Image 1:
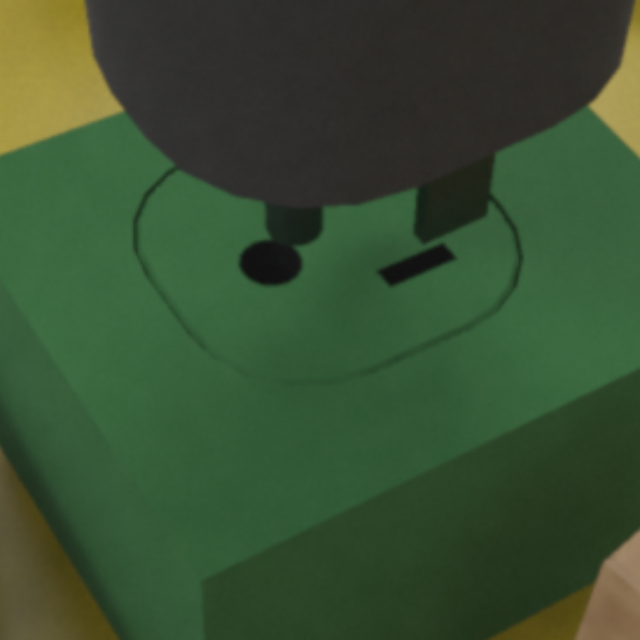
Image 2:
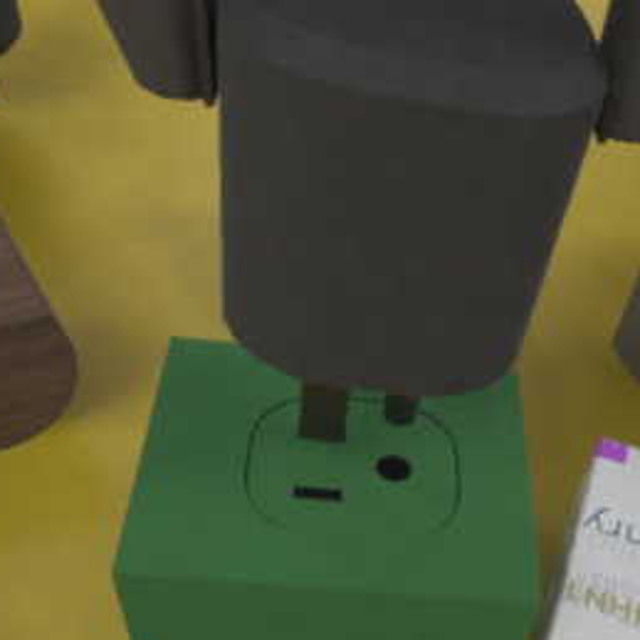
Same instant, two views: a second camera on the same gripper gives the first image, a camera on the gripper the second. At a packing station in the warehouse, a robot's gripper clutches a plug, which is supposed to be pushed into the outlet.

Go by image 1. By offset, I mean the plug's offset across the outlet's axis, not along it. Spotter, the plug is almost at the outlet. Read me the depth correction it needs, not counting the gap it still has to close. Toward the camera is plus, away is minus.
-2.8 mm
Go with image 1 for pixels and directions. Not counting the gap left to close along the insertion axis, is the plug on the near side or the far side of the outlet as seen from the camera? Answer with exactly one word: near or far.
near
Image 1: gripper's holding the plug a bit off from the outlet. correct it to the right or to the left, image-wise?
to the left
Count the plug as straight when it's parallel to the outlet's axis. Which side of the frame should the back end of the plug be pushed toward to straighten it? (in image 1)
Right
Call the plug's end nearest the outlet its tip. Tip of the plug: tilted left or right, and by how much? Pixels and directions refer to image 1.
Right by 1.8°
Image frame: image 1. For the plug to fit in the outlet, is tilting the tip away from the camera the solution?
No
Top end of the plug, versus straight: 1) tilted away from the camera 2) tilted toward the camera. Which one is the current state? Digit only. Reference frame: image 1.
2
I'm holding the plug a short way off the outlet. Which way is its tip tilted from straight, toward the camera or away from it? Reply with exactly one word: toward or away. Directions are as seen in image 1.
away
